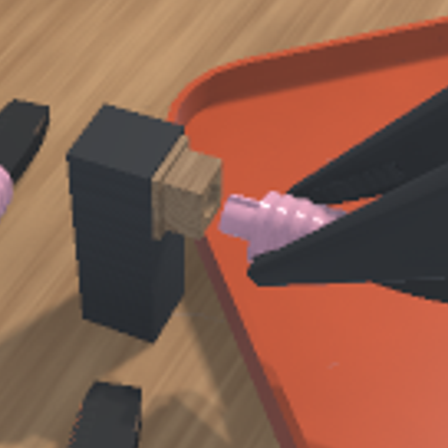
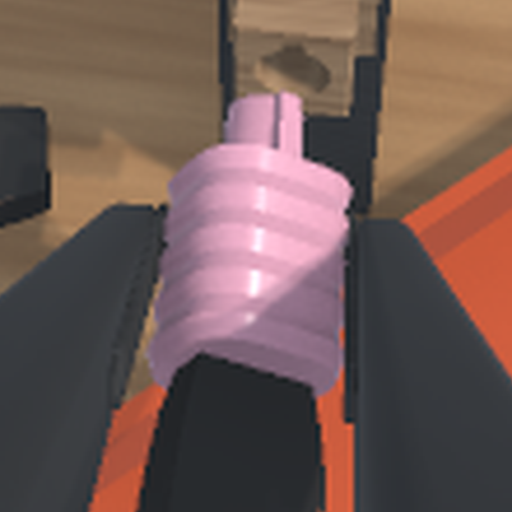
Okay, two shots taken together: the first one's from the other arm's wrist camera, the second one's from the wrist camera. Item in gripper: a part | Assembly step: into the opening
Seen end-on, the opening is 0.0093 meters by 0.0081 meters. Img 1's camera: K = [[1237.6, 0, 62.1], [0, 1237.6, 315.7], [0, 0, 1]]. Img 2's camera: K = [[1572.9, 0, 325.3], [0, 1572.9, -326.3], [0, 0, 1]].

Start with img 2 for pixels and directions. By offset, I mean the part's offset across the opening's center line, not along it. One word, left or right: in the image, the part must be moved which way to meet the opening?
right
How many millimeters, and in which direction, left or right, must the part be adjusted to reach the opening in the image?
2.1 mm, right
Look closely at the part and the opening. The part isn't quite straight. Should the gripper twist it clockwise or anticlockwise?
anticlockwise
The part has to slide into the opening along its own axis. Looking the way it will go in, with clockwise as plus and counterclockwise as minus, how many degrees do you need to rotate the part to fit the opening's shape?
-30°
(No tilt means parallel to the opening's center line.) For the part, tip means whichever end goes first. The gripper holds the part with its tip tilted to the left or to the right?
The tip is tilted to the left.
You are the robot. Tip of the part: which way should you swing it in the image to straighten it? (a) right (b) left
a
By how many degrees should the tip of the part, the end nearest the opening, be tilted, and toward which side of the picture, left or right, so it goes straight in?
3° to the right
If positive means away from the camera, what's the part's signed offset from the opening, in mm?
+1.3 mm
